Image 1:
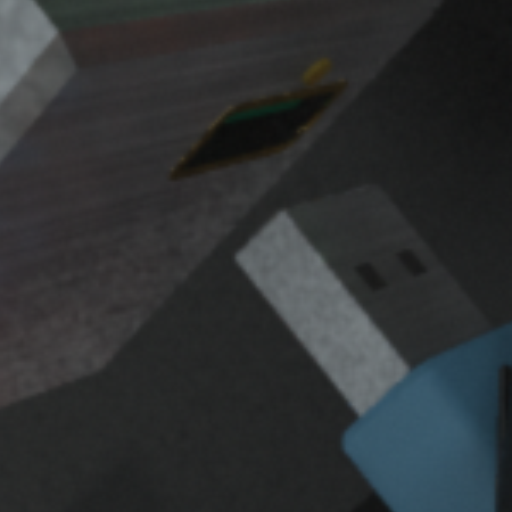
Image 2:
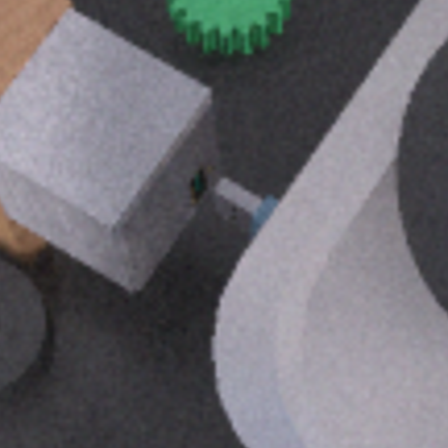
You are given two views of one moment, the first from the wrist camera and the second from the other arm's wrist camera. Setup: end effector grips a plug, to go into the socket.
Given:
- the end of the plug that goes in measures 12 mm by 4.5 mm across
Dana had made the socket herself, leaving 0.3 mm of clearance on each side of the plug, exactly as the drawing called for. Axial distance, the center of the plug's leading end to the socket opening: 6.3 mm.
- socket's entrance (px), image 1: [260, 129]
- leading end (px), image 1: [306, 218]
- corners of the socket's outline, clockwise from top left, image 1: [229, 113], [338, 89], [289, 142], [177, 171]
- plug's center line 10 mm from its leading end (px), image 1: [412, 350]
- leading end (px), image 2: [219, 194]
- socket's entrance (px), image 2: [198, 185]
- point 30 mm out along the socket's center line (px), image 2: [299, 246]
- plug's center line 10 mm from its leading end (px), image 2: [252, 214]
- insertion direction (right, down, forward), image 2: [-0.84, -0.52, 0.12]
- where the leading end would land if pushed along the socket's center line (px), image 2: [197, 181]
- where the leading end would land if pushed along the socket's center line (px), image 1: [239, 134]
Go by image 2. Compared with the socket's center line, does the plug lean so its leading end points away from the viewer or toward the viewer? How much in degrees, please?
0°
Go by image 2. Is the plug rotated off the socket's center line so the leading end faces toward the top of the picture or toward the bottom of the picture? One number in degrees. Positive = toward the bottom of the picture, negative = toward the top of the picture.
0
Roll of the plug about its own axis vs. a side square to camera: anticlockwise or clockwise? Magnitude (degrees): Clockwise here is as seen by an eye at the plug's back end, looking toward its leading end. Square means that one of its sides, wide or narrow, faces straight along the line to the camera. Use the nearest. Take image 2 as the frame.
Hard to tell from this view: probably between 36° clockwise and 4° anticlockwise. A closer look or another angle would help.
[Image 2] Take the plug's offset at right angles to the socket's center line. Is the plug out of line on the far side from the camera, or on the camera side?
On the camera side, 2.2 mm.
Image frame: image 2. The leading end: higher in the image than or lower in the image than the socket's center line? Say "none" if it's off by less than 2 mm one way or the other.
none
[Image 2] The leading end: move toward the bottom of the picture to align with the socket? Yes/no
yes
